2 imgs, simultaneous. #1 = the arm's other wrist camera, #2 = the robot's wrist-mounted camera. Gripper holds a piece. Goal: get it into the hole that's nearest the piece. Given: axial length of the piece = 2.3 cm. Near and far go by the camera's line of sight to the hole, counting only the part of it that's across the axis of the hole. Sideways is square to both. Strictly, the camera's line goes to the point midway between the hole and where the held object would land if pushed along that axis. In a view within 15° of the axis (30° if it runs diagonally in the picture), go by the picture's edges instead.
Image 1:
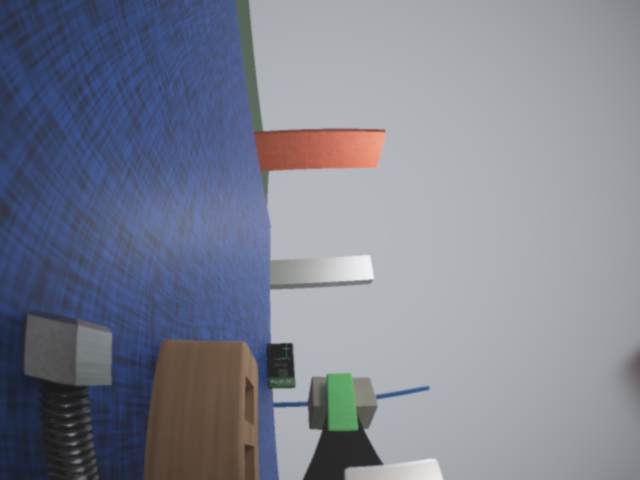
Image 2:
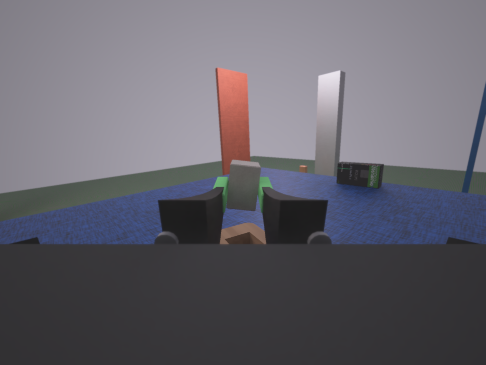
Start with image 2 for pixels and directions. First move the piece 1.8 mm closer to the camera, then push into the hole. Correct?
No. That move goes the wrong way. Swing the piece's tail end 9° left, pivoting on its tip. Twist it 28° counterclockwise, as seen from its tail end. Shift the piece 1.8 mm farther from the camera. Then slide it straight in.

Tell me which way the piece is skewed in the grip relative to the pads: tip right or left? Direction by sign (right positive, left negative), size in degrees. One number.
-6

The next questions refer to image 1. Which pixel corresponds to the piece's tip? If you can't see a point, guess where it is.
(310, 403)

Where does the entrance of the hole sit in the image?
(249, 401)

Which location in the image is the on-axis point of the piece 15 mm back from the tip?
(349, 403)

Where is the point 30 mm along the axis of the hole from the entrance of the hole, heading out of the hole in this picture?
(327, 399)

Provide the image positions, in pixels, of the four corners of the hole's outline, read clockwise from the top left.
(245, 375), (254, 387), (254, 425), (244, 419)

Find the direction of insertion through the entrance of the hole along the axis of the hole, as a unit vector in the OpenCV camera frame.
[-1.00, 0.05, -0.07]

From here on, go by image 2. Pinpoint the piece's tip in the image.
(240, 204)

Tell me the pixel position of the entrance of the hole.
(243, 241)

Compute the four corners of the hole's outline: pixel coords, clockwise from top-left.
(224, 239), (249, 231), (264, 244), (237, 253)

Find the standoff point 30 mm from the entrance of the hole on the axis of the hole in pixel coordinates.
(241, 192)

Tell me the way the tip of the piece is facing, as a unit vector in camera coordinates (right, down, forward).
[-0.11, 0.96, 0.25]

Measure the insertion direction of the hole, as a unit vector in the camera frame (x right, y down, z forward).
[0.04, 0.97, 0.23]

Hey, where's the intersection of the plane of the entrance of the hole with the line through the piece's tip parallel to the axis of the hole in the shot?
(242, 243)

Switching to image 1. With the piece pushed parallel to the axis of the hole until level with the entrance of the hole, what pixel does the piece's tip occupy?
(249, 404)

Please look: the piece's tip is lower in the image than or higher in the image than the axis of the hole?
lower

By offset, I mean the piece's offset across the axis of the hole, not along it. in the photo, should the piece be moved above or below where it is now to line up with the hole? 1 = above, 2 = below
1
